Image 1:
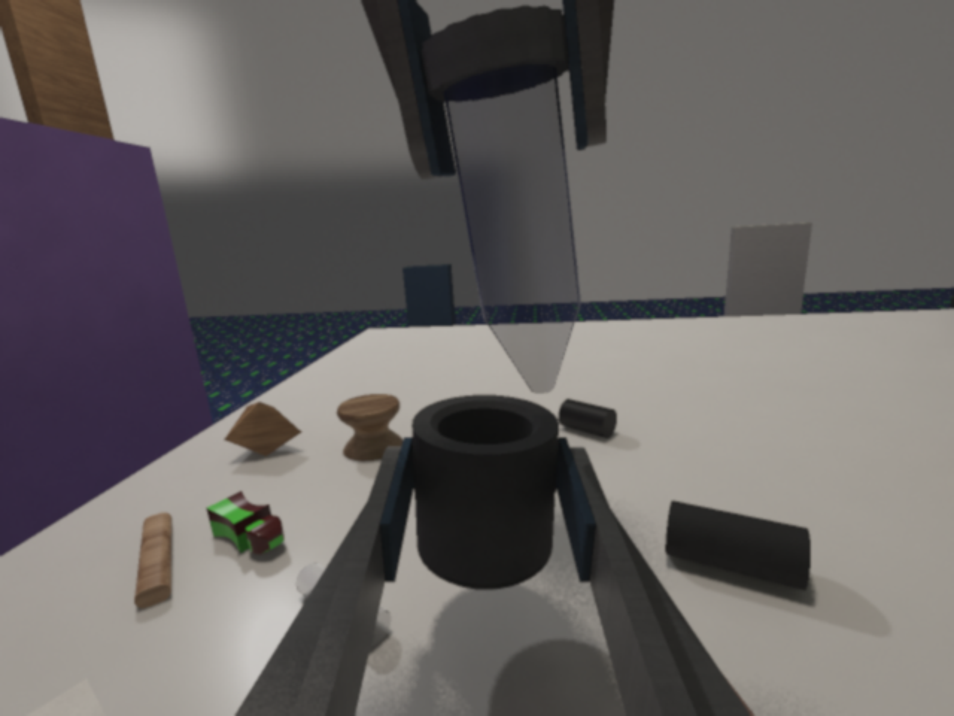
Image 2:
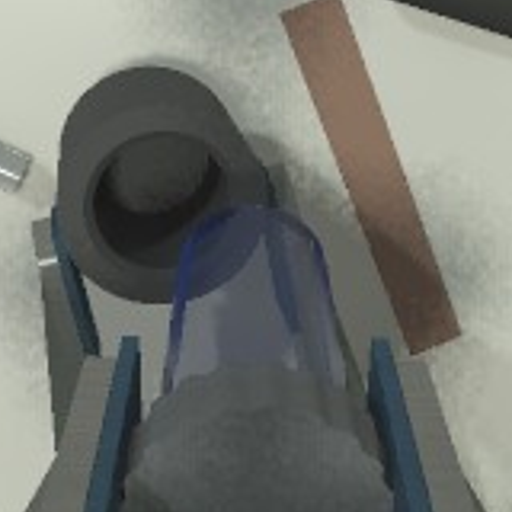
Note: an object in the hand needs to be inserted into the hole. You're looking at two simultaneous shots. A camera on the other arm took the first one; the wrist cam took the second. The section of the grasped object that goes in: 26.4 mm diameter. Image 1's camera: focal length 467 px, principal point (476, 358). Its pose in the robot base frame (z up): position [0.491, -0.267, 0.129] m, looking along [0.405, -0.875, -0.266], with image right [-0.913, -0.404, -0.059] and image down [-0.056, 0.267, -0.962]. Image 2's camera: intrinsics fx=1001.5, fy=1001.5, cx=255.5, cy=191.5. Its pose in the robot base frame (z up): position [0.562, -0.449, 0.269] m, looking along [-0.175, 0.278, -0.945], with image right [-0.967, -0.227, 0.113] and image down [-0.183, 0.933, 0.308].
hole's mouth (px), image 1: (485, 419)
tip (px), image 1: (542, 388)
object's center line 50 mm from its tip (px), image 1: (516, 207)
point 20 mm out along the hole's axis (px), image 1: (485, 355)
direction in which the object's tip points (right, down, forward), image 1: [0.17, 0.93, 0.32]
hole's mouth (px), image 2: (163, 207)
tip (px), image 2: (251, 218)
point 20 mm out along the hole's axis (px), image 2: (172, 241)
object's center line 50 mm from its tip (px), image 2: (253, 354)
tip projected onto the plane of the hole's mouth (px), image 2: (242, 201)
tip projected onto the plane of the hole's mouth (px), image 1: (540, 423)

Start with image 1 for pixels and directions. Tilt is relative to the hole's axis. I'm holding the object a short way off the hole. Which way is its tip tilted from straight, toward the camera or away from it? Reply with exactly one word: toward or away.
away

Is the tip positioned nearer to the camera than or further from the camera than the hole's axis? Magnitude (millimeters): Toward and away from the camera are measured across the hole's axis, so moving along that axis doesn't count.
nearer, 1 mm

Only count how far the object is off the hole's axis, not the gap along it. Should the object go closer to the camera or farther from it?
Farther

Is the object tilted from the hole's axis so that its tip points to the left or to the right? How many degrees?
right, 10 degrees

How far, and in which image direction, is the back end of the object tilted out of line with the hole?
10° to the left

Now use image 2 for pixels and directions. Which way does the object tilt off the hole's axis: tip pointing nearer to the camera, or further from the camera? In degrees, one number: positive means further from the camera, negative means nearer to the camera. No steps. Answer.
-2

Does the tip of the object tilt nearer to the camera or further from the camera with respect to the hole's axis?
nearer
